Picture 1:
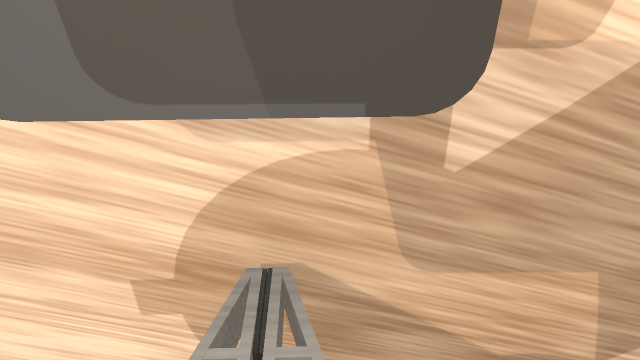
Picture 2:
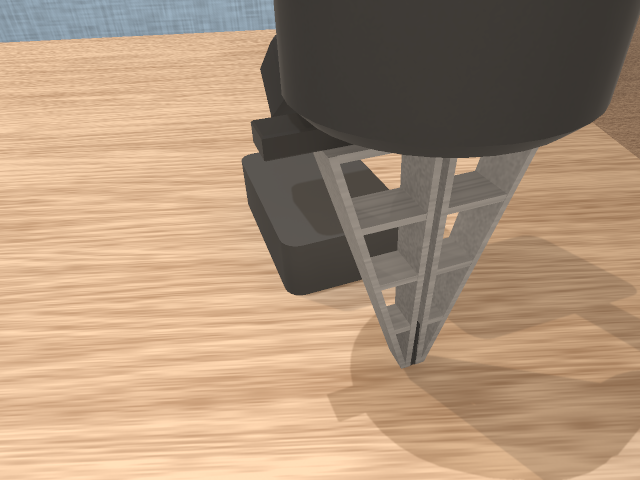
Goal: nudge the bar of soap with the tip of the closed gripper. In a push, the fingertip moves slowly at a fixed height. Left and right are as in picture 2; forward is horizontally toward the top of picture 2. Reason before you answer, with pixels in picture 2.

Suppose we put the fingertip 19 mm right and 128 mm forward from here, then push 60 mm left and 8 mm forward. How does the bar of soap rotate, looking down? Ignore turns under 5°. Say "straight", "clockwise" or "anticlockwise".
Center of mass: (318, 206)
Path: (406, 181) to (304, 178)
Looking along the push, its line passes 45 mm right of the center of mass.
Pushing on the right turns it counterclockwise.
Answer: anticlockwise
